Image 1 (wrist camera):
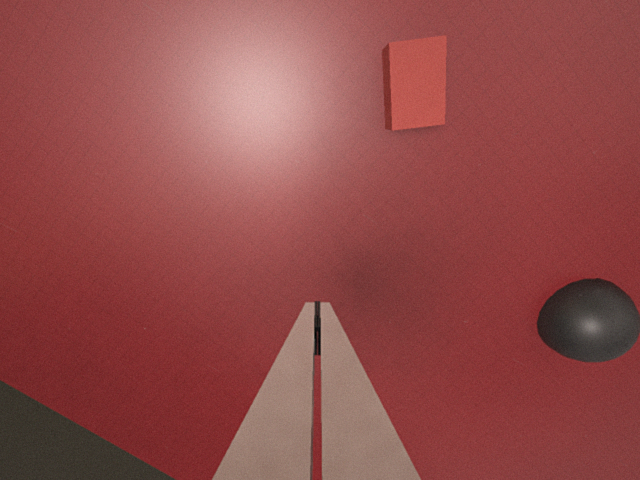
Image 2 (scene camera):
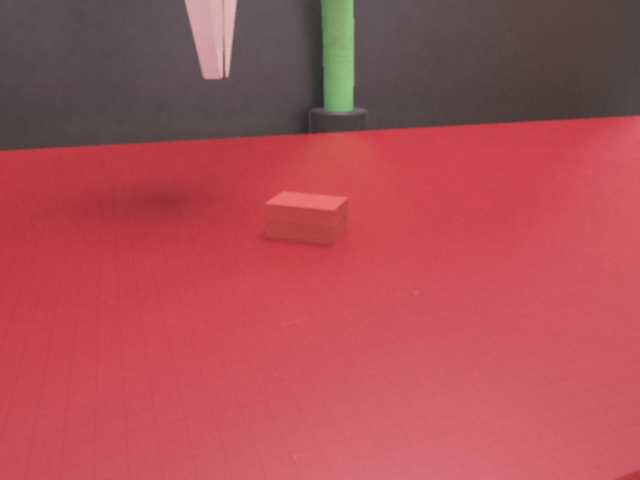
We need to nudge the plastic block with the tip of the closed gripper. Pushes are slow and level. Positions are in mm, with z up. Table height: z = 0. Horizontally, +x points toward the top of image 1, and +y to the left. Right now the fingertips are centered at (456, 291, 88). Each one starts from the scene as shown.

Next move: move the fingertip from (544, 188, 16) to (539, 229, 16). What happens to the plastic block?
It slides, and turns clockwise by about 30° (seen from above).

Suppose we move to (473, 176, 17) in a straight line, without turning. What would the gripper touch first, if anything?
Nothing

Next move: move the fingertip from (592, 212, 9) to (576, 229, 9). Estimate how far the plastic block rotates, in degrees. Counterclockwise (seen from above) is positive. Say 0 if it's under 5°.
25
